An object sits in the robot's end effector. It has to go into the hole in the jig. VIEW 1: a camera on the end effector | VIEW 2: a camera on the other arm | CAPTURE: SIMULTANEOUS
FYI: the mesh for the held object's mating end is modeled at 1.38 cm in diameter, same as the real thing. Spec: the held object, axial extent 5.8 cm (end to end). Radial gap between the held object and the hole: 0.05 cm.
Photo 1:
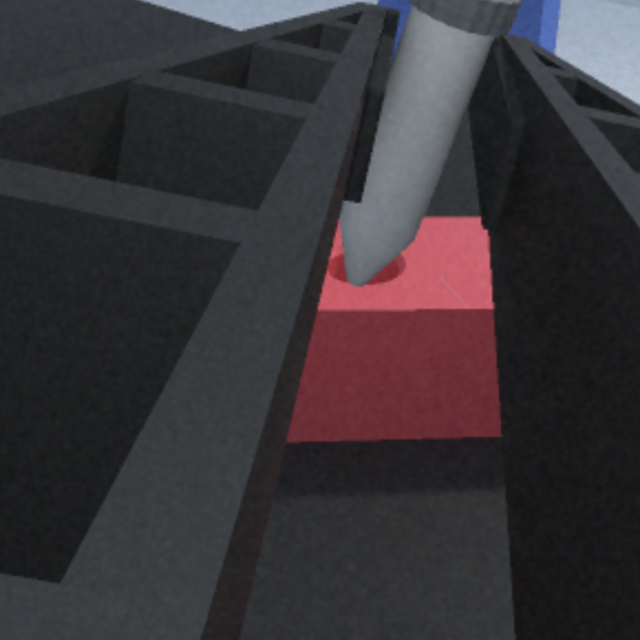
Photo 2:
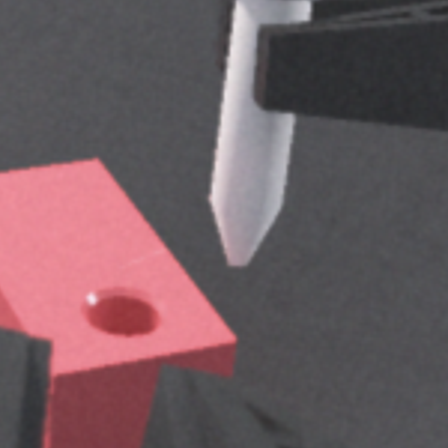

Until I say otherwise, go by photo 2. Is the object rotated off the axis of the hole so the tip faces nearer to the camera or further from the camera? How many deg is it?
16.1° nearer
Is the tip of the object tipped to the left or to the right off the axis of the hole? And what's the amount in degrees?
0.6° left
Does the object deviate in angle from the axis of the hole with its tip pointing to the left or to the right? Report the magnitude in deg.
0.6° left
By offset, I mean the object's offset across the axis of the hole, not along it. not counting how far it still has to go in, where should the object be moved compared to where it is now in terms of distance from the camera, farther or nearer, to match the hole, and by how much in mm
nearer, 7.8 mm
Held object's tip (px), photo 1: (356, 280)
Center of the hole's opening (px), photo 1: (363, 262)
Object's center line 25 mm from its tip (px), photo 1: (400, 161)
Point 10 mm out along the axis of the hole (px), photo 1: (366, 217)
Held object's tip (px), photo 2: (237, 263)
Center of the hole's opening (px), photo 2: (124, 311)
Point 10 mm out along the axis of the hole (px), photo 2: (128, 269)
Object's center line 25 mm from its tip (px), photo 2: (254, 139)
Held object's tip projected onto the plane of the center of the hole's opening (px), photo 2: (232, 301)
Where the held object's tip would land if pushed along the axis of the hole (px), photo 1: (353, 325)
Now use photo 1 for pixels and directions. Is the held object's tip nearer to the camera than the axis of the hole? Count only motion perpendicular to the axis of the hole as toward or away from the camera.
Yes
